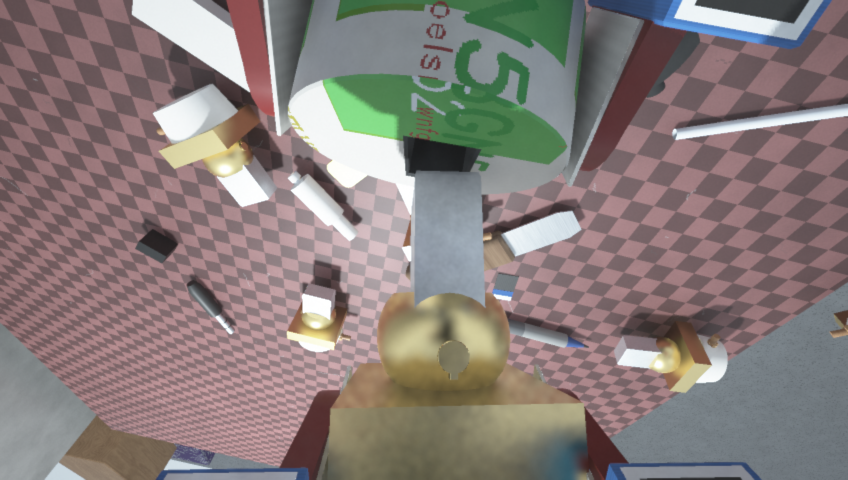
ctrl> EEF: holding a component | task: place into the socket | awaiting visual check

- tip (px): [441, 189]
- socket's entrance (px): [437, 164]
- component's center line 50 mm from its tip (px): [443, 451]
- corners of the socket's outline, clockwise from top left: [406, 137], [477, 150], [460, 184], [408, 175]
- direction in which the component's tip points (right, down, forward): [0.00, -0.98, 0.19]
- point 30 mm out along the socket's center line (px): [412, 313]
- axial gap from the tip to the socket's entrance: 4.2 mm
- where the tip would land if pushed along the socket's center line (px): [444, 170]
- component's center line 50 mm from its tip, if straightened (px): [399, 440]

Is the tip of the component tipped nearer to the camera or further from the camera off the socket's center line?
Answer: further

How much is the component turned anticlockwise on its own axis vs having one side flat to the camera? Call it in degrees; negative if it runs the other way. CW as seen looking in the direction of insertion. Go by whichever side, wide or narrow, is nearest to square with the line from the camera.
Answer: -7

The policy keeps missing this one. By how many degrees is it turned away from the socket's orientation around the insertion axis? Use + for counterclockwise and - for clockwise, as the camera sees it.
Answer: -2°

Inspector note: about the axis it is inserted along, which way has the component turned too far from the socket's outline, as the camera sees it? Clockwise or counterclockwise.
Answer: clockwise

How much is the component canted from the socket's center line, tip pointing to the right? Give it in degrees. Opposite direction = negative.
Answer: -10

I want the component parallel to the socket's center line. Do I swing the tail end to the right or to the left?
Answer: left

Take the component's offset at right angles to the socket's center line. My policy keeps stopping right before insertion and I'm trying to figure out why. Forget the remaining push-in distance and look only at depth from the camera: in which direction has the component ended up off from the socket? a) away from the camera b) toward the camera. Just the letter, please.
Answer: a

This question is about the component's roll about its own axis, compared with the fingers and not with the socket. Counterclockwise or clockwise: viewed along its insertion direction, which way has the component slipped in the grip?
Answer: It has slipped clockwise in the grip.

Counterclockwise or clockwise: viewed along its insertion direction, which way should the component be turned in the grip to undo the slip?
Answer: It should be turned counterclockwise in the grip.
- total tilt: 10°
